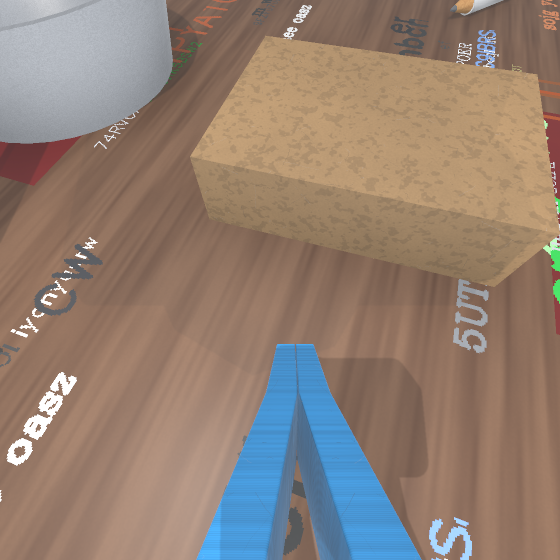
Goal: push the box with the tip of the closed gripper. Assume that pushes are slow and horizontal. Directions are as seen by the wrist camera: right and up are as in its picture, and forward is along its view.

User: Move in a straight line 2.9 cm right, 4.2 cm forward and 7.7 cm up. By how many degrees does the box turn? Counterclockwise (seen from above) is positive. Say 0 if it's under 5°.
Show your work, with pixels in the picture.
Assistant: The push goes from [294, 375] to [361, 159].
In the picture, it goes mostly up.
The center of mass is at [368, 148]. Projected to the push's height, it's at [374, 129].
The push's line passes through the center of mass.
Pushing up, through the center of mass, slides it with almost no turn.
Answer: 0

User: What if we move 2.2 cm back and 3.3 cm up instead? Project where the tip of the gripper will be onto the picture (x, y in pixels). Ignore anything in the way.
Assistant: [299, 253]

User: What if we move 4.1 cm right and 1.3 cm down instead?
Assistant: [438, 420]
